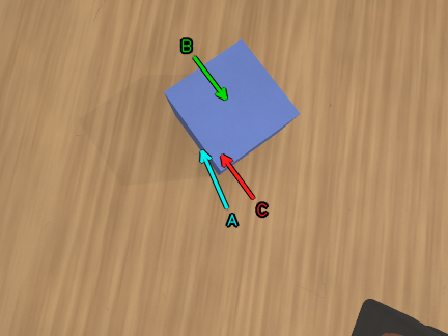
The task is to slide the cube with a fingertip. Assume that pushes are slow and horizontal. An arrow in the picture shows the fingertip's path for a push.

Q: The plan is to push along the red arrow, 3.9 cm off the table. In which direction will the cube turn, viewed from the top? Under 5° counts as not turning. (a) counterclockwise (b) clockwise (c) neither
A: b
